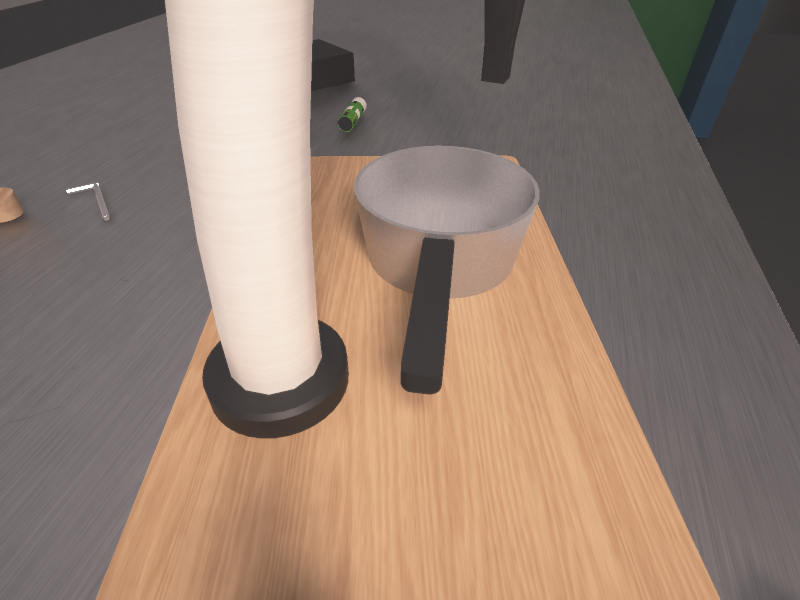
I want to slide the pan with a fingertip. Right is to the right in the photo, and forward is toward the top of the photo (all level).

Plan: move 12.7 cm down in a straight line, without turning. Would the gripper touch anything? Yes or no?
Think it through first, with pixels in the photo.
Path of the gripper's tip: [495, 79] to [479, 205]
Height above the table: 11.6 cm to -1.1 cm
After 11.6 cm, a finger hits the table at [489, 197].
Answer: Yes
